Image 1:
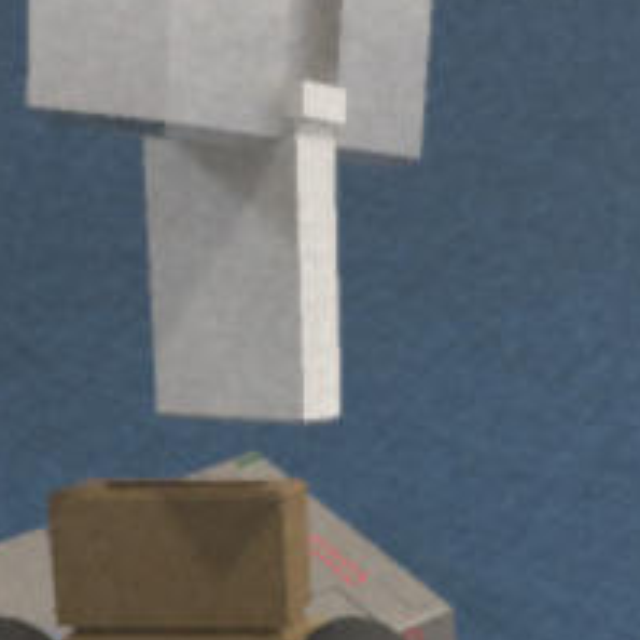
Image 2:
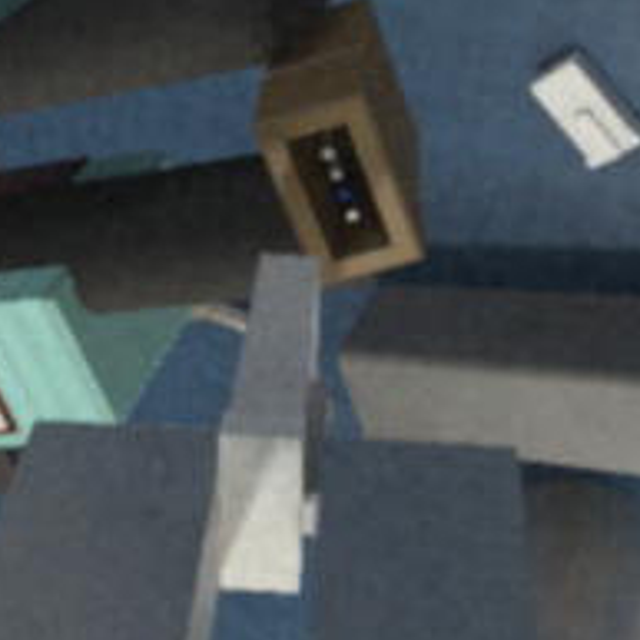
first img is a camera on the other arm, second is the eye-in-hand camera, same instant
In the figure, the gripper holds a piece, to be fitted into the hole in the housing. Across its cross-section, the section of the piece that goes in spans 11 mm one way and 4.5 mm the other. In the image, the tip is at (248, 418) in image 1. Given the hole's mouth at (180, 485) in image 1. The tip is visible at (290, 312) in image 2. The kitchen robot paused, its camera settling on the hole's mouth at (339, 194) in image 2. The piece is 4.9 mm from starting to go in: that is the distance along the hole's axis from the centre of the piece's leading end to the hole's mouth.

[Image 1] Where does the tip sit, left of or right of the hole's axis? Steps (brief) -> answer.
Tip at (248, 418), hole at (180, 485)
Gap along the axis ≈ 4.9 mm
Pushed straight in, it lands at (252, 494)
Its miss has a component of 71.8 px right
Scale that way ≈ 15.12 px/mm
Offset = 71.8 / 15.12 = 4.7 mm
Answer: Right
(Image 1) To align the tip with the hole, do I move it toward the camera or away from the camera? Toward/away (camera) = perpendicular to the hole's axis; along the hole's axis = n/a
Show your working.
Image 1: tip at (248, 418), hole at (180, 485)
Image 2: tip at (290, 312), hole at (339, 194)
Let g be the gap along the axis, d the offset away from image 1's camera, and s the offset to the right in image 1
s ≈ 4.7 mm
In image 1 it looks 4.2 mm out along the axis: 1.0 g + 0.09 d = 4.2
In image 2 it looks -3.1 mm across the axis (right is positive): 0.81 d + 0.59 s = -3.1
Solving: g = 4.9 mm, d = -7.3 mm
Answer: Away
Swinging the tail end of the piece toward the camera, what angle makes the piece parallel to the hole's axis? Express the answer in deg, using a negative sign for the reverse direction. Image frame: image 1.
-1
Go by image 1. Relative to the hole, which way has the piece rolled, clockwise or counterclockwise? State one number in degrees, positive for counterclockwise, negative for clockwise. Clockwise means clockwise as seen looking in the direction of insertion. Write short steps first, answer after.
Across its tip, its midline runs from (177, 414) to (322, 422)
Matched to the hole, that would run from (164, 416) to (333, 420)
So it's rolled about 21° clockwise
Answer: -21
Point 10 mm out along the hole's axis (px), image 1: (171, 335)
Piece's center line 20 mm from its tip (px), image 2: (260, 514)
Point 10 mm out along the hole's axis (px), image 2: (333, 265)
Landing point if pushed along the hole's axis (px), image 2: (295, 276)
